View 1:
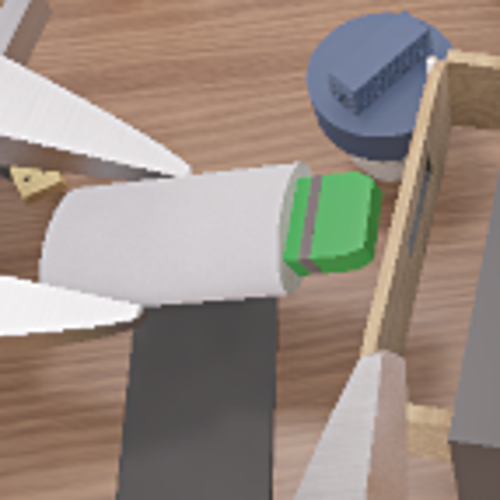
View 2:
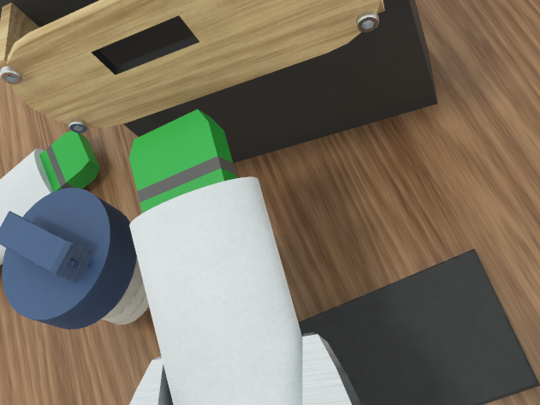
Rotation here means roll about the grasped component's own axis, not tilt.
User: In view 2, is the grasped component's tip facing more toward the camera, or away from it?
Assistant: Away
